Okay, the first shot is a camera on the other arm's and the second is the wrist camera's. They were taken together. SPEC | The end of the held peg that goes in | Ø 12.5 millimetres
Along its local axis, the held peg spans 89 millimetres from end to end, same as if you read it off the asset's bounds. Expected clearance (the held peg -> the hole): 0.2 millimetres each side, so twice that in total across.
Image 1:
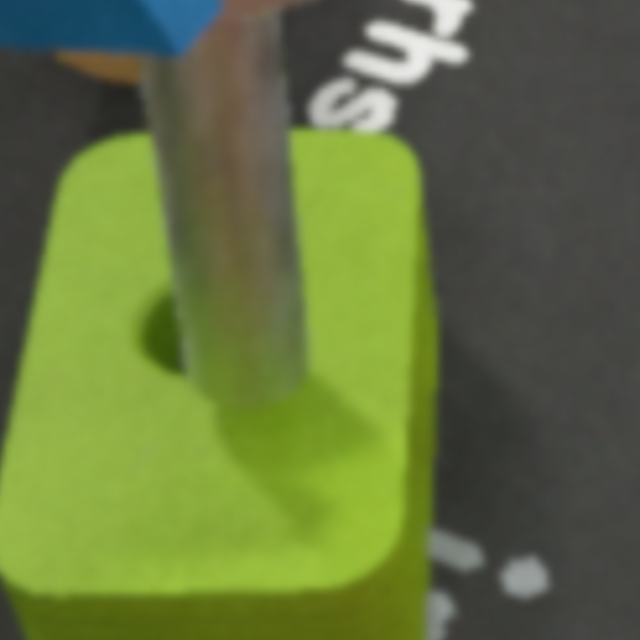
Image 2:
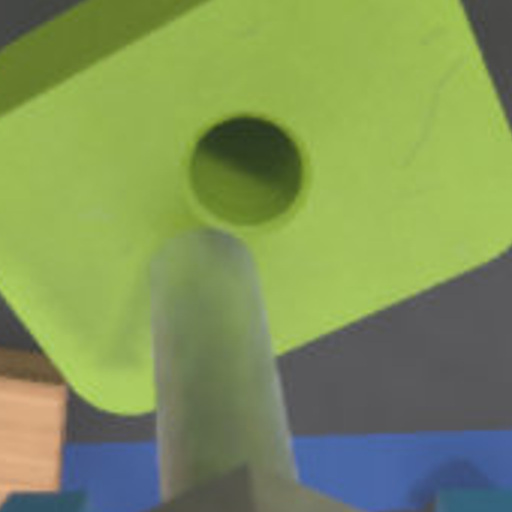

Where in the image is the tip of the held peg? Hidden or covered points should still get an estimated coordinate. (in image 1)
[250, 371]
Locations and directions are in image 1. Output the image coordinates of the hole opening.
[200, 322]
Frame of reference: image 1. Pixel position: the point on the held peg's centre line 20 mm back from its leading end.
[232, 228]
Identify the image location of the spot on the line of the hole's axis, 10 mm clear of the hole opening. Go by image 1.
[185, 261]
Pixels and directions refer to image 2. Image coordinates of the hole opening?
[245, 176]
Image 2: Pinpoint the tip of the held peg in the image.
[202, 271]
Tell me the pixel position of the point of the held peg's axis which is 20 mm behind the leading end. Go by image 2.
[214, 368]
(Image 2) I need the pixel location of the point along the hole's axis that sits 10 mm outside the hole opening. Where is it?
[245, 217]
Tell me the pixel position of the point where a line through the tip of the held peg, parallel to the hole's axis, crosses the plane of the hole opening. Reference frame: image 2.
[203, 258]
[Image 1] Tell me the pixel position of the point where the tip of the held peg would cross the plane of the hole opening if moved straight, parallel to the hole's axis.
[254, 390]
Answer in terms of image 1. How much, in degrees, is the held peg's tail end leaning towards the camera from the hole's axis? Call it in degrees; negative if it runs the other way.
-4
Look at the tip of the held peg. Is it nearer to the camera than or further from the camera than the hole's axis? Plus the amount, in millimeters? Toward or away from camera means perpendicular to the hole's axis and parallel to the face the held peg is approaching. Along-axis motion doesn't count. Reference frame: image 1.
10.6 mm nearer
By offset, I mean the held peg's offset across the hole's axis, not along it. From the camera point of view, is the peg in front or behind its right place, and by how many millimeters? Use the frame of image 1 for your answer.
In front, 10.6 mm
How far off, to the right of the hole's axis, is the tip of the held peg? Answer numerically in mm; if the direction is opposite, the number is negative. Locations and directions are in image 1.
3.7
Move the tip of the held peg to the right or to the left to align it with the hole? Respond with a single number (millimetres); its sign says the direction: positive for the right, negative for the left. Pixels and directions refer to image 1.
-3.7
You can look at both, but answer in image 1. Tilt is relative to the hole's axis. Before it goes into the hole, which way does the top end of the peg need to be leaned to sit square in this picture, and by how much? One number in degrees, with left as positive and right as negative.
4°
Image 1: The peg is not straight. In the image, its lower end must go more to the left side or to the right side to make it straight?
right
